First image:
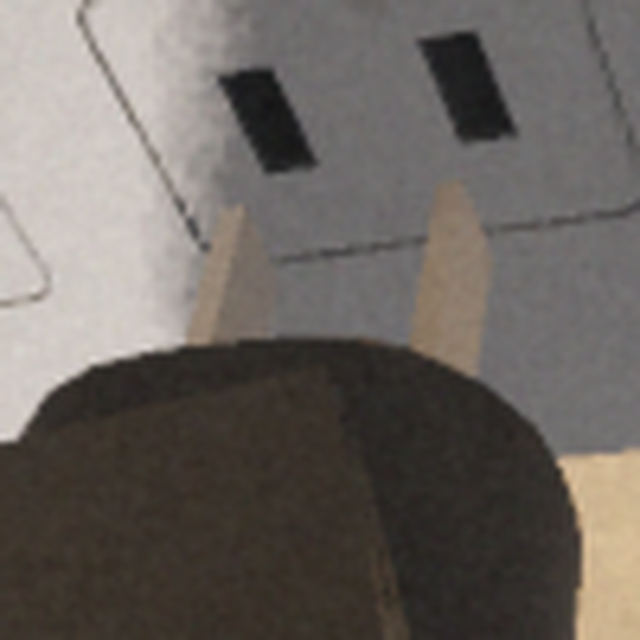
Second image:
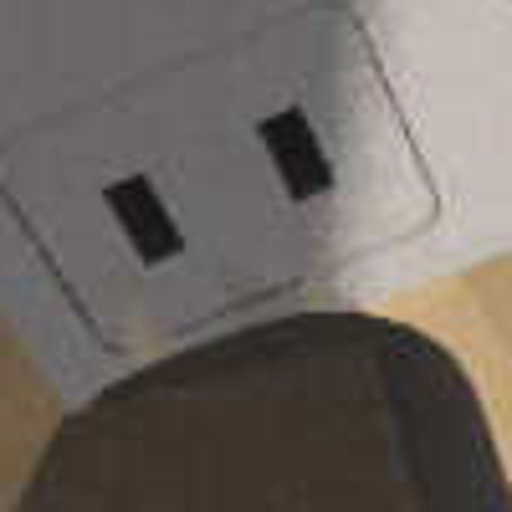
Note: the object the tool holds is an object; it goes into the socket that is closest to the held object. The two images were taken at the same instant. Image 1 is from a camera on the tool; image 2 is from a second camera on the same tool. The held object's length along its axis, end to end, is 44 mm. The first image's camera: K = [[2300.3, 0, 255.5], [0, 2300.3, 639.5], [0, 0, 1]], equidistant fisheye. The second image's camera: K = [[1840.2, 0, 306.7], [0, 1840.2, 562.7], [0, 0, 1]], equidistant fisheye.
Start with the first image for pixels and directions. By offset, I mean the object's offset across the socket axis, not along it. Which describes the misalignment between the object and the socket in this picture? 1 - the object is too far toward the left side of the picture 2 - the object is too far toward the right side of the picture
2
